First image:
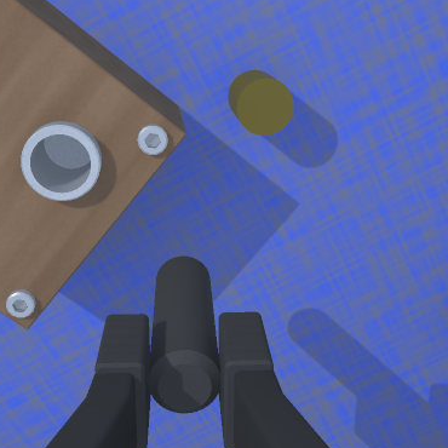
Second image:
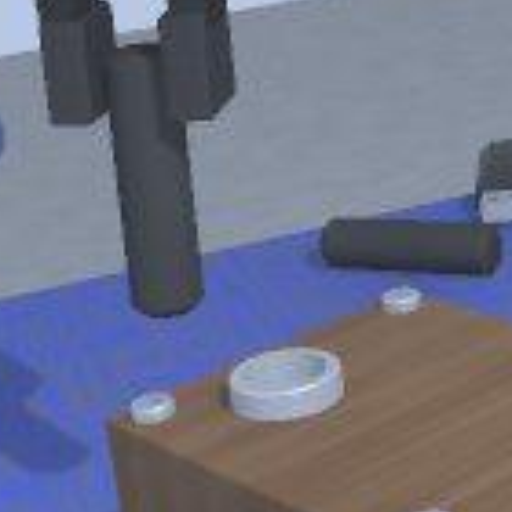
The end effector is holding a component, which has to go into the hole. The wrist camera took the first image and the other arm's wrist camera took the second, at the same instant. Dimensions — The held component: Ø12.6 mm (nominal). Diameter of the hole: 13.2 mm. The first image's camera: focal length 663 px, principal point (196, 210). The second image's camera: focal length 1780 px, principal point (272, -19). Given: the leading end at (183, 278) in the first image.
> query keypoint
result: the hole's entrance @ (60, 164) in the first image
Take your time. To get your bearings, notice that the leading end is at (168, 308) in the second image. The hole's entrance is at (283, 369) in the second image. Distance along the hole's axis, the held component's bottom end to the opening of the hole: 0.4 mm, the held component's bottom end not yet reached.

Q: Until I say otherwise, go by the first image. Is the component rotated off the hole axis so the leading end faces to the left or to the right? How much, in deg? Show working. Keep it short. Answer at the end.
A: Leading end at (183, 278)
30 mm back along its center line: (184, 342)
If it were straight, that would be at (191, 342)
The difference has a component of 7.7 px to the left
At about 5.19 px/mm, that's 7.7 / 5.19 = 1.5 mm
Its back end leans asin(1.5 / 30) = 3° that way, so its leading end points to the right
Final answer: Right, 3°

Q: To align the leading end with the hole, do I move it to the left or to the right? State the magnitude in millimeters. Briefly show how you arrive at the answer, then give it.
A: Leading end at (183, 278), hole at (60, 164)
Gap along the axis ≈ 0.4 mm
Pushed straight in, it lands at (183, 277)
Its miss has a component of 131.9 px to the right
Scale that way ≈ 4.43 px/mm
Offset = 131.9 / 4.43 = 29.8 mm
Final answer: Left, 29.8 mm

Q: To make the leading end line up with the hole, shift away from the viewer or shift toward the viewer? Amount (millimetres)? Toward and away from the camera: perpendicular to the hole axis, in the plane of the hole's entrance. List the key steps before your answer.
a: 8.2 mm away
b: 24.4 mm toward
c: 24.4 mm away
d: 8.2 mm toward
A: The first image: leading end at (183, 278), hole at (60, 164)
The second image: leading end at (168, 308), hole at (283, 369)
Let g be the gap along the axis, d the offset away from the first image's camera, and s the offset to the right in the first image
s ≈ 29.7 mm
In the first image it looks 11.7 mm out along the axis: 0.27 g + 0.9 d - 0.35 s = 11.7
In the second image it looks 13.2 mm out along the axis: 0.93 g + 0.34 d + 0.15 s = 13.2
Solving: g = 0.5 mm, d = 24.4 mm
Final answer: b
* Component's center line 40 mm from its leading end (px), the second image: (142, 80)
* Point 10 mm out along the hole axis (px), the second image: (274, 307)
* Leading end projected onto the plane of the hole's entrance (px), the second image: (169, 310)
